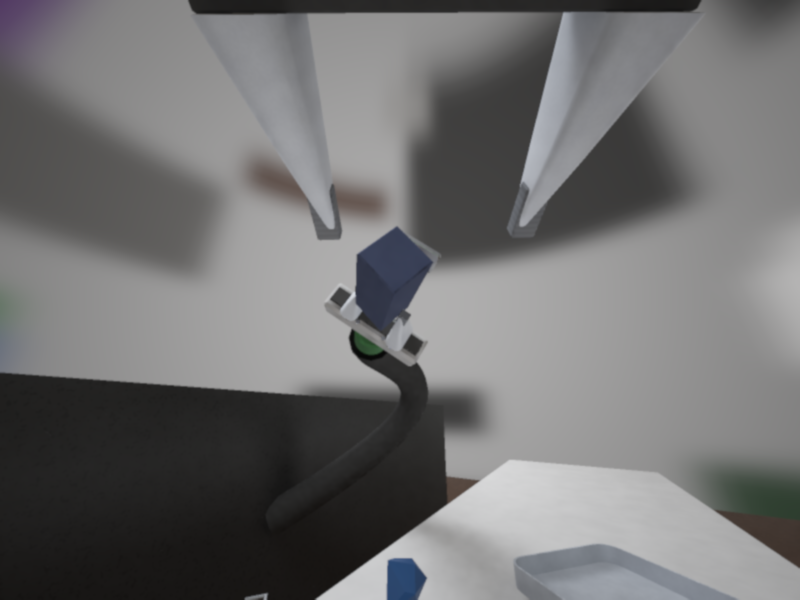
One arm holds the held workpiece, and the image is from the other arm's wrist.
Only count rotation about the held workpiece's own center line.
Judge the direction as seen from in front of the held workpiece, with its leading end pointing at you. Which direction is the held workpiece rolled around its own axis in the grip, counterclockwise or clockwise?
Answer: clockwise

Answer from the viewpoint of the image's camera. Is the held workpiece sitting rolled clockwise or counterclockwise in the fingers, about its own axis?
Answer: clockwise

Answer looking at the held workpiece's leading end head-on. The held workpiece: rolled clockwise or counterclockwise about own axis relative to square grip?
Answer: clockwise

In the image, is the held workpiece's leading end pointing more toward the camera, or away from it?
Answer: toward

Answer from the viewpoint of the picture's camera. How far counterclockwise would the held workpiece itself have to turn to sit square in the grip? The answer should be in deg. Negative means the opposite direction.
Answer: 14.8
